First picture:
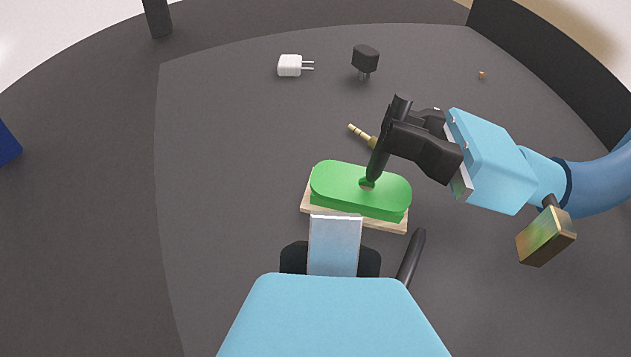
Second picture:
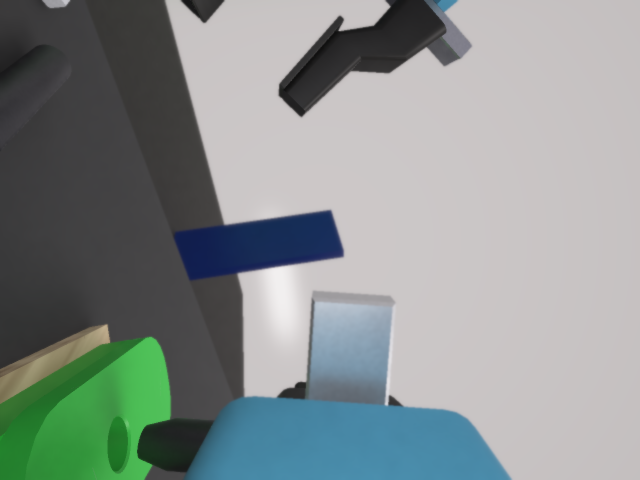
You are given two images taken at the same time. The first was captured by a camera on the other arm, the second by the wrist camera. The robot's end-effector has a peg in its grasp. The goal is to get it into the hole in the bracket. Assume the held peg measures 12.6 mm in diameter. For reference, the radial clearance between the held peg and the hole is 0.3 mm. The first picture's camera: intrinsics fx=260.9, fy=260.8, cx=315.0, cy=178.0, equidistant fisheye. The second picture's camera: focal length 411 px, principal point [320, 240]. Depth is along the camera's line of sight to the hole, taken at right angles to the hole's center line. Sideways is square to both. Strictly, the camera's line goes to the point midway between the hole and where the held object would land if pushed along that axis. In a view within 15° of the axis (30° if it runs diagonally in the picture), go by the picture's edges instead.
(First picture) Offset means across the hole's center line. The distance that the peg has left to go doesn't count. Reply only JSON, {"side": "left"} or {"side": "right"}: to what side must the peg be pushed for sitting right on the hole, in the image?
{"side": "left"}
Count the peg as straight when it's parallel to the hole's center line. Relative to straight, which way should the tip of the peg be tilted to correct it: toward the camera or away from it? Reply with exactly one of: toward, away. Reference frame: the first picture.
away
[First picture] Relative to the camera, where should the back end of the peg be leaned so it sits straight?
Toward the camera
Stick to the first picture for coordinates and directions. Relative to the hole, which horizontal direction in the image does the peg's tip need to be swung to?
Right
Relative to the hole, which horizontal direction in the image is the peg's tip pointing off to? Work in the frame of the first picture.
Left
